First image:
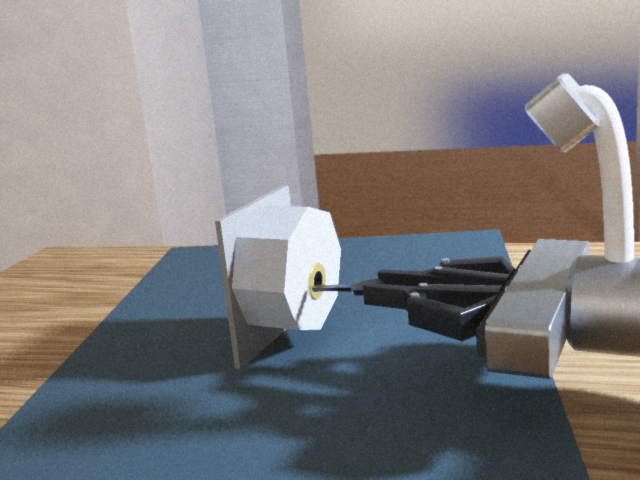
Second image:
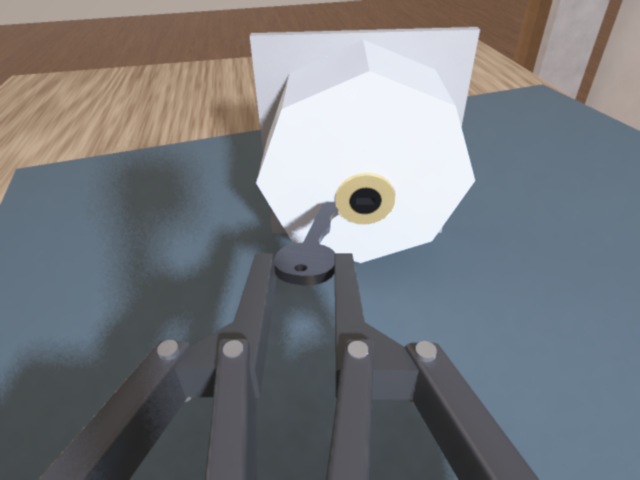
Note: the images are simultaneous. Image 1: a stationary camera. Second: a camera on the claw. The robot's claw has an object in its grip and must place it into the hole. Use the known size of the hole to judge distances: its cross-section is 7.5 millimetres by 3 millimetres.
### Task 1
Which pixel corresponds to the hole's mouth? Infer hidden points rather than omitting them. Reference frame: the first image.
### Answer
x=318, y=280
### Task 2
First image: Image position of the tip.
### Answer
x=312, y=288
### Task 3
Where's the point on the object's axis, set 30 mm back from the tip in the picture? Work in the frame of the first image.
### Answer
x=350, y=287
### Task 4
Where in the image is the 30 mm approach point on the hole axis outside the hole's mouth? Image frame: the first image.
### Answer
x=360, y=284
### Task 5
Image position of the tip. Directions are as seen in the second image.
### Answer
x=332, y=204
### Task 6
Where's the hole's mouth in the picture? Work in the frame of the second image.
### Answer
x=365, y=201
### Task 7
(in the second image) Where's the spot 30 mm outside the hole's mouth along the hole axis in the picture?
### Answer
x=370, y=250
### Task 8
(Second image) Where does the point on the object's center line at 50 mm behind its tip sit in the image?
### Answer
x=299, y=275
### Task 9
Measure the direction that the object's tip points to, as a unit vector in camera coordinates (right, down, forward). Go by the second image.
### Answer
[0.23, -0.48, 0.84]
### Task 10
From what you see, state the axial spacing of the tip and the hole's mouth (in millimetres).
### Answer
2 mm
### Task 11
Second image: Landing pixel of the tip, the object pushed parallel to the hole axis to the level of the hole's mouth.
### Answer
x=332, y=201
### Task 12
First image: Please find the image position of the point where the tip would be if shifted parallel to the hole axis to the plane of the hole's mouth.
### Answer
x=309, y=287
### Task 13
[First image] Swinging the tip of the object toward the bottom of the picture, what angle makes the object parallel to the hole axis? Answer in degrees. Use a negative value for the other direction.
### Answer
-4
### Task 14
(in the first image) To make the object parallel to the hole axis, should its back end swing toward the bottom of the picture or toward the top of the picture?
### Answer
Down
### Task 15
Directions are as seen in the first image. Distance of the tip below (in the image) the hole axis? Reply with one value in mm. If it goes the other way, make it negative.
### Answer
5
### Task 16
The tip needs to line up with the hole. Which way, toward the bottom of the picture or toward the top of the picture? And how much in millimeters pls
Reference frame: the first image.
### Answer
Up, 5 mm
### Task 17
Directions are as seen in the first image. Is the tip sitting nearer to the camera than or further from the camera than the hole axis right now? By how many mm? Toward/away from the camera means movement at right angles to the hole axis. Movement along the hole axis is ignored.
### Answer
Nearer, 12 mm
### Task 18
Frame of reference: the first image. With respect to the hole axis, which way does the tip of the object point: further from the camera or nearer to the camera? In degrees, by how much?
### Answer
Further, 14°
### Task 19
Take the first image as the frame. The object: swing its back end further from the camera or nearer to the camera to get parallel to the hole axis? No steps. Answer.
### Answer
Further
